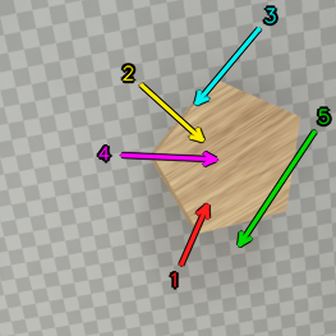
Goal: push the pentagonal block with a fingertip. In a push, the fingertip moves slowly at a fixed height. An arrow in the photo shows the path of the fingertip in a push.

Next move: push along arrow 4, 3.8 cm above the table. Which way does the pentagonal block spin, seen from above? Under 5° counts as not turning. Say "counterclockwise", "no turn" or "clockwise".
no turn
